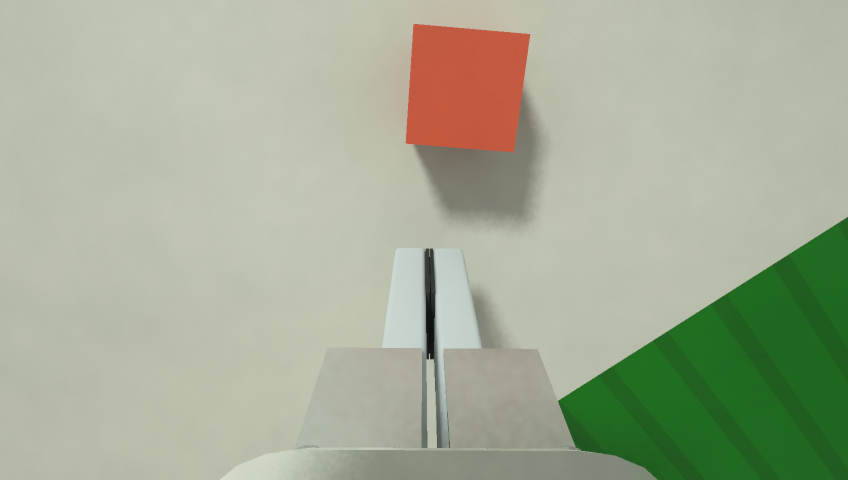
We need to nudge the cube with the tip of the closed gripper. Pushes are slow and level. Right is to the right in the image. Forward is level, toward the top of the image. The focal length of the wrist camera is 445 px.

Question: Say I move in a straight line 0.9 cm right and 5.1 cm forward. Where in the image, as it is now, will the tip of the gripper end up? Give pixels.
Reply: (459, 124)

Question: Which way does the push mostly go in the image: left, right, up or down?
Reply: up

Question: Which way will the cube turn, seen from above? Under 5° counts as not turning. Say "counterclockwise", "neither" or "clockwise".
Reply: neither

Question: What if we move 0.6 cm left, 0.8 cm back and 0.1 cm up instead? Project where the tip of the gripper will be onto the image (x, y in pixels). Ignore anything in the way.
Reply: (412, 299)

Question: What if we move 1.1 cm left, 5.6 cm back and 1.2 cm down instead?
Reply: (400, 394)
